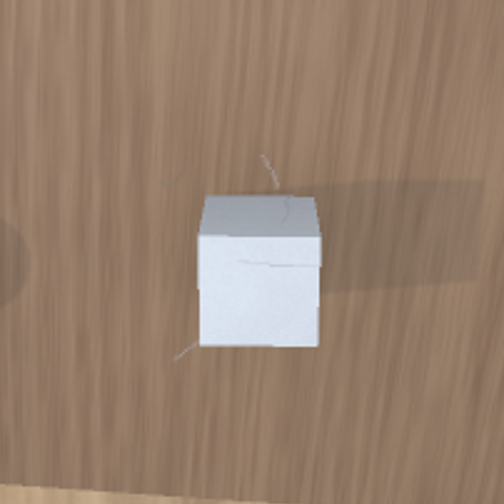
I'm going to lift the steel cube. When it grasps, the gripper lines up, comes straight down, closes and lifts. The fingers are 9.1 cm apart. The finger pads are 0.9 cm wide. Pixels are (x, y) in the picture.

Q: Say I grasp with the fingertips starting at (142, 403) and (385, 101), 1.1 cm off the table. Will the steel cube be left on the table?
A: No
